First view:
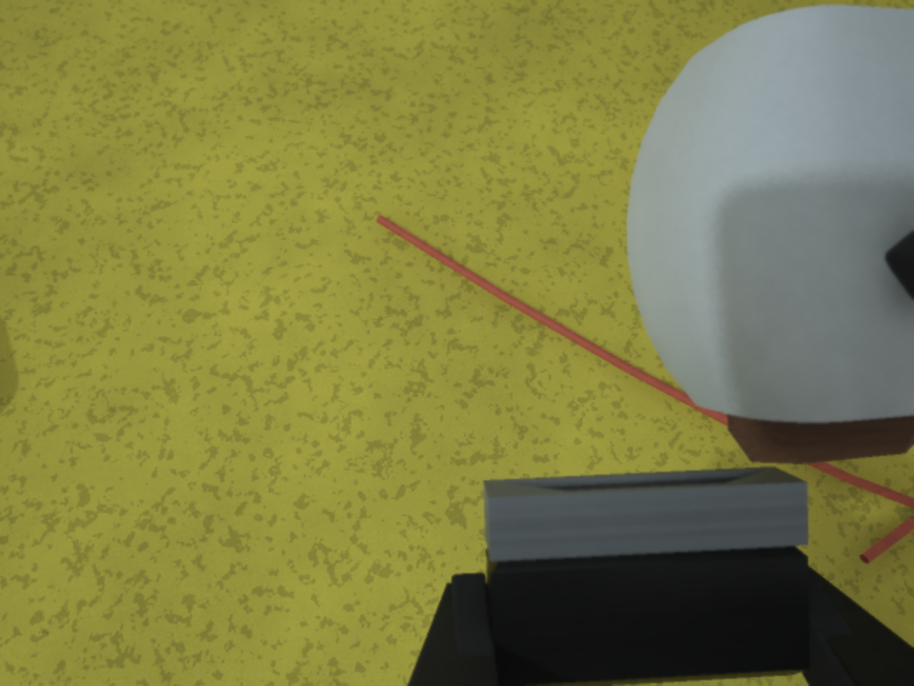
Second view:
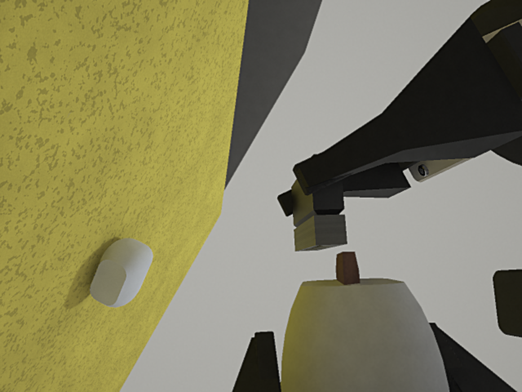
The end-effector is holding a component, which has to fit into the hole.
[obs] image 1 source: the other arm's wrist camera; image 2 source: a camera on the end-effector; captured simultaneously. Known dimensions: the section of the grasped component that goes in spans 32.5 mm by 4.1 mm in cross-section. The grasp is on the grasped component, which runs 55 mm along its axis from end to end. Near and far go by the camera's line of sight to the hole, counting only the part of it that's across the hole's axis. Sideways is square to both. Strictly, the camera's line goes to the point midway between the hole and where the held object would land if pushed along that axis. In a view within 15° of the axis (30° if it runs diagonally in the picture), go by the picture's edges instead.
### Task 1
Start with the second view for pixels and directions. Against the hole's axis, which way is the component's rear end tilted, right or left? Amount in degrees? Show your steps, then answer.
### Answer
Tip at [345, 252]
30 mm back along its center line: [354, 372]
If it were straight, that would be at [355, 372]
The difference has a component of 0.0 px left
At about 4.04 px/mm, that's 0.0 / 4.04 = 0.0 mm
Its rear end leans asin(0.0 / 30) = 0° that way
=> 0 deg

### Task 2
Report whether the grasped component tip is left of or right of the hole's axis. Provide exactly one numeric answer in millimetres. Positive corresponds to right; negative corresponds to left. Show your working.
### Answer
Tip at [345, 252], hole at [317, 248]
Gap along the axis ≈ 2.6 mm
Pushed straight in, it lands at [344, 243]
Its miss has a component of 27.5 px right
Scale that way ≈ 3.36 px/mm
Offset = 27.5 / 3.36 = 8.2 mm
=> +8.2

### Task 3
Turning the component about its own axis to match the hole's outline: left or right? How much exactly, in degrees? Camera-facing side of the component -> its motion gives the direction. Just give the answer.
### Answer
right, 11 deg

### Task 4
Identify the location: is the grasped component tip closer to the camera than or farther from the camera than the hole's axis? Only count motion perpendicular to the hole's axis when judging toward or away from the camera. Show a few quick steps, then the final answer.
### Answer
The second view: tip at [345, 252], hole at [317, 248]
The first view: tip at [843, 456], hole at [638, 481]
Let g be the gap along the axis, d the offset away from the second view's camera, and s the offset to the right in the second view
s ≈ 8.2 mm
In the second view it looks 1.5 mm out along the axis: 1.0 g + 0.04 d = 1.5
In the first view it looks 27.1 mm across the axis (right is positive): -0.87 d + 0.49 s = 27.1
Solving: g = 2.6 mm, d = -26.5 mm
=> closer

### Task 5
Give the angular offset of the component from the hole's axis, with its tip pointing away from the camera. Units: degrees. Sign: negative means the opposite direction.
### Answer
0

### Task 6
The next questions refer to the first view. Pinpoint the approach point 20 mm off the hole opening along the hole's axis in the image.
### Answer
[635, 336]

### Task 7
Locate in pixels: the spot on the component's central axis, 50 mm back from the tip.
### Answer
[840, 83]

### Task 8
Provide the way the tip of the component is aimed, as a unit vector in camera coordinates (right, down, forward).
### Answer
[0.04, 1.00, 0.05]

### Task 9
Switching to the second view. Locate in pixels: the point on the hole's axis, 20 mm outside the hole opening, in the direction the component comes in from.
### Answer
[321, 310]

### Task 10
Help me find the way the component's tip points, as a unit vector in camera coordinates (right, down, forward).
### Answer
[-0.04, -0.98, 0.18]

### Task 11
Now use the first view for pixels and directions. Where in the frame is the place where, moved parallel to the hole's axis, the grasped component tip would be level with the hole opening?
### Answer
[843, 475]
